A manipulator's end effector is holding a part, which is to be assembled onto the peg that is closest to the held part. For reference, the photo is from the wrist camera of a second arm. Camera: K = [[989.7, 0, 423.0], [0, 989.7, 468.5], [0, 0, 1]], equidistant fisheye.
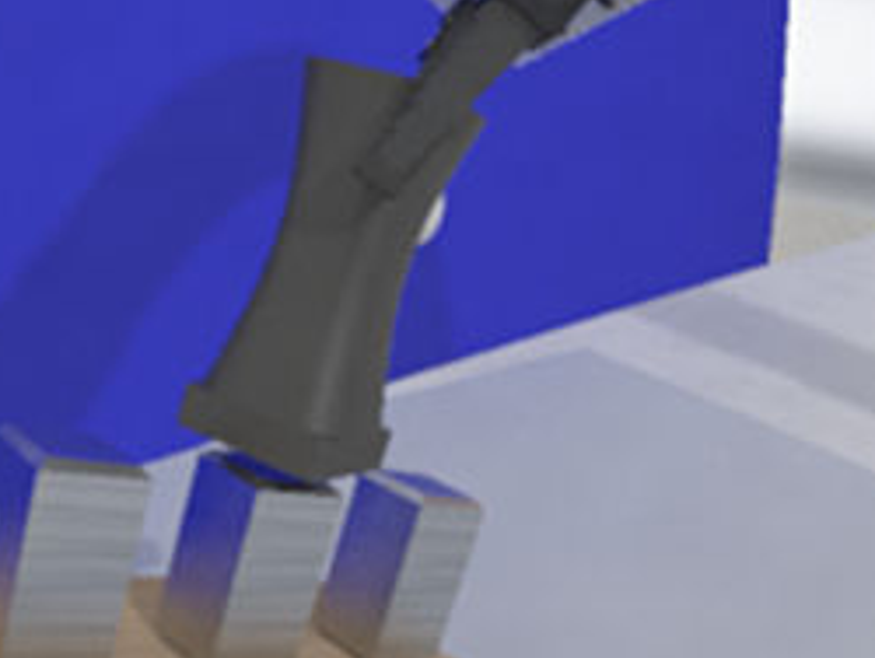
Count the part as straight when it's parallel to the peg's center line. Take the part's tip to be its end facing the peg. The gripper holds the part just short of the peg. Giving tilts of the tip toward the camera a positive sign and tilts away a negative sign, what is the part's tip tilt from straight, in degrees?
-2°
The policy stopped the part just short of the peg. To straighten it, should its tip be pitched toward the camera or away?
Its tip should be pitched toward the camera.
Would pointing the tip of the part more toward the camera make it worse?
No
